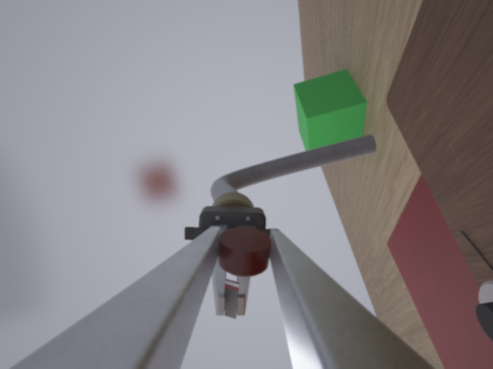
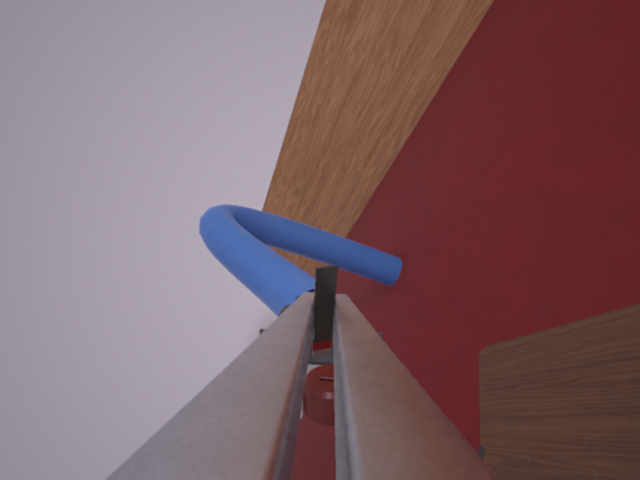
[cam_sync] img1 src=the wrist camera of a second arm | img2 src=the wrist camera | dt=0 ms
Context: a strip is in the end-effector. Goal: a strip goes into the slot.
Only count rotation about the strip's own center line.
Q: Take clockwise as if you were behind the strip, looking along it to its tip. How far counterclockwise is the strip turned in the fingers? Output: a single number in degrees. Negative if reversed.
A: 17
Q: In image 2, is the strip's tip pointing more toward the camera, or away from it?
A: Away
